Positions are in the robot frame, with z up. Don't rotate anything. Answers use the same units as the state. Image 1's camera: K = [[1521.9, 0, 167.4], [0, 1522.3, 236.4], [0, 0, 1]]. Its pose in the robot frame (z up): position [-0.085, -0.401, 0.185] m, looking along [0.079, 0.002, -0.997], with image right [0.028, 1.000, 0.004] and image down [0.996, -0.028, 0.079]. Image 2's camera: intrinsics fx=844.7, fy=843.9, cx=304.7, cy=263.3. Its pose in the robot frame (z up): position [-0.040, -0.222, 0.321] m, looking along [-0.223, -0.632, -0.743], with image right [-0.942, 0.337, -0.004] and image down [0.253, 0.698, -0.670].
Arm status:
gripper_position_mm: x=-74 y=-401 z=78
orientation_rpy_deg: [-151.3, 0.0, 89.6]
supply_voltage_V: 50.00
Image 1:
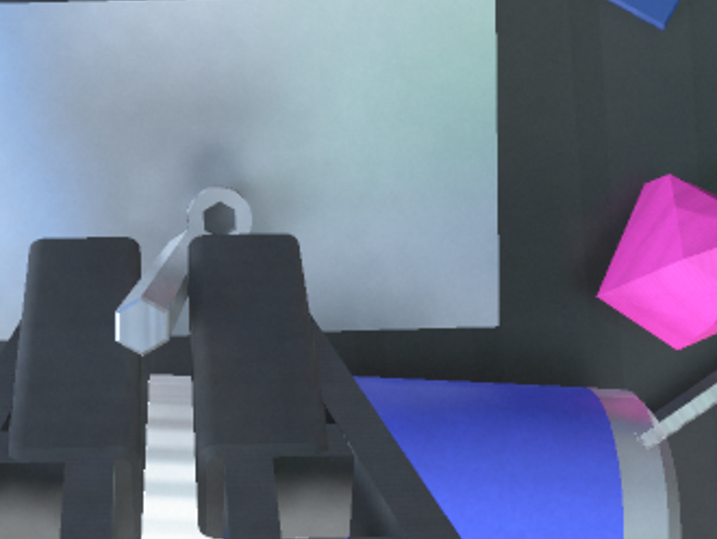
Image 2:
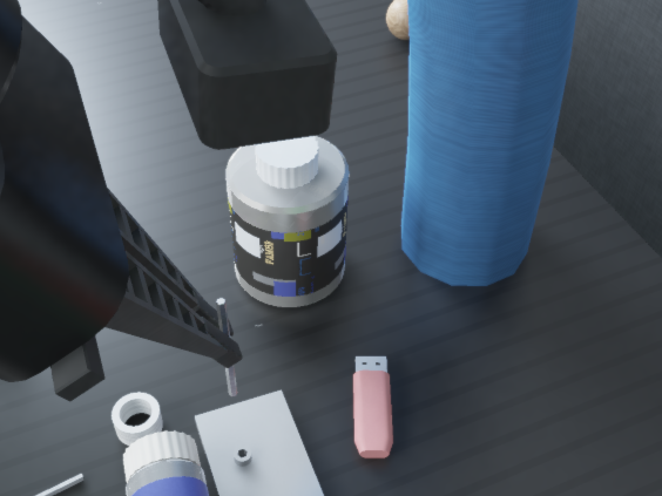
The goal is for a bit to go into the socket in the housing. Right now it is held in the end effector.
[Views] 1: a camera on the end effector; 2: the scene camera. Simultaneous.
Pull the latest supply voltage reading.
50.00 V

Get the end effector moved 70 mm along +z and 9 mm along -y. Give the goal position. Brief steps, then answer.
Now at x=-74 y=-401 z=78
Move by x=0 y=-9 z=70
x: -74 + 0 = -74
y: -401 - 9 = -410
z: 78 + 70 = 148
Answer: x=-74 y=-410 z=148
